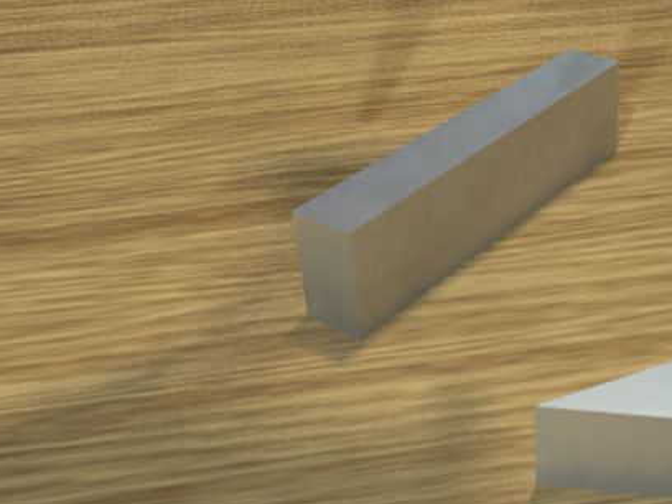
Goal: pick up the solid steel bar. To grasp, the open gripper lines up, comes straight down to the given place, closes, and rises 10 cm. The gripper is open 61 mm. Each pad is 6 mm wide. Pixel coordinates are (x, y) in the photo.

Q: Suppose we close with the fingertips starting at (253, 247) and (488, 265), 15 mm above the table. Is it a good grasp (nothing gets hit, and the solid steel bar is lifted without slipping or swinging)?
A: No.
